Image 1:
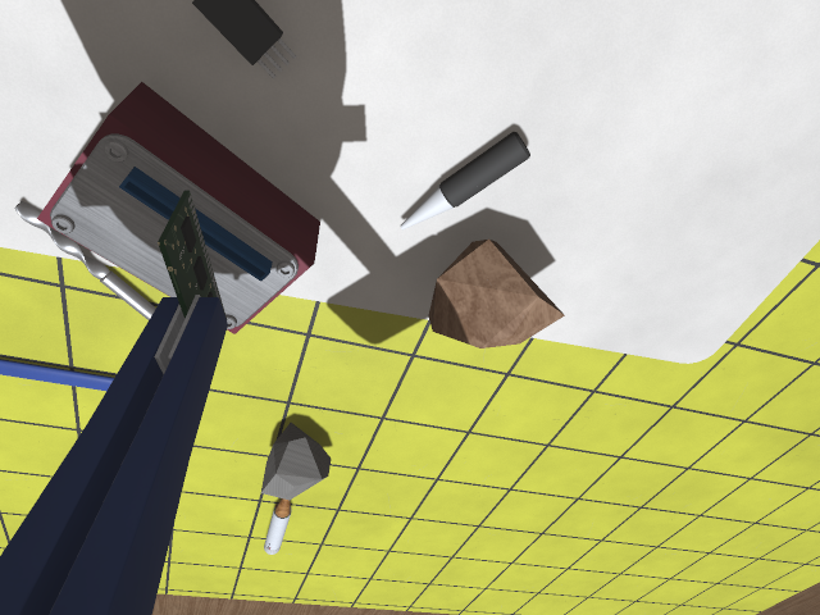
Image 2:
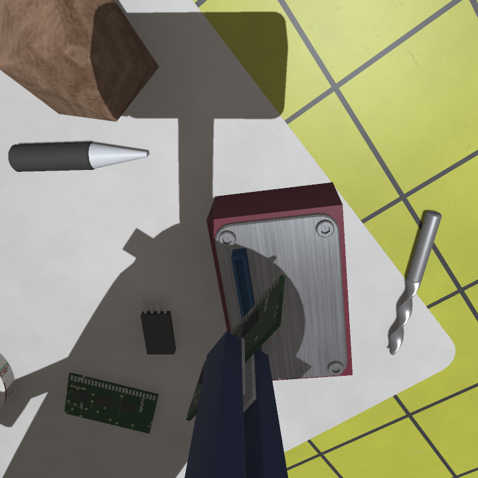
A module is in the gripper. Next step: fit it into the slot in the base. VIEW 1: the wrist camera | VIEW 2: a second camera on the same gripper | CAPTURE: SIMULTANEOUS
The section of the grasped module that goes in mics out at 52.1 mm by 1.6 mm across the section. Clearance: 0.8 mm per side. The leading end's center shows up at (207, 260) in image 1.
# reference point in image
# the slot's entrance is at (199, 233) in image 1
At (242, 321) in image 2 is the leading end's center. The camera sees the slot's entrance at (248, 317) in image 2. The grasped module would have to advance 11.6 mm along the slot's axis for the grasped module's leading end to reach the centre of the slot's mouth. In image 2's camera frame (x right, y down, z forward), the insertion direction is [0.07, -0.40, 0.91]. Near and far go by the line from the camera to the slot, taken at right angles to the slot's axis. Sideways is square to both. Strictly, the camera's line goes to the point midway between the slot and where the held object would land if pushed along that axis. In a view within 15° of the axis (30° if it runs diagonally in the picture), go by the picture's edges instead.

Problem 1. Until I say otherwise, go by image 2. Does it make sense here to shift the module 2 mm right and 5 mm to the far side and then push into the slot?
No. Tilt the module's back end 3.9° right, pivoting on its leading end. Twist it 43.3° counterclockwise, as seen from its back end. Then make that move, and push it straight in.
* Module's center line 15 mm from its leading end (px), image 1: (198, 286)
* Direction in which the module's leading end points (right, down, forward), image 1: [-0.11, -0.62, 0.78]
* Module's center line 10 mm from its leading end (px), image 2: (238, 337)
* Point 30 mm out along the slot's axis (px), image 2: (243, 364)
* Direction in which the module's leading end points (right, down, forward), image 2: [0.14, -0.40, 0.91]
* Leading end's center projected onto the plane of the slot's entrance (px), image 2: (244, 305)
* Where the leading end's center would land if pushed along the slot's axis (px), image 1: (215, 241)
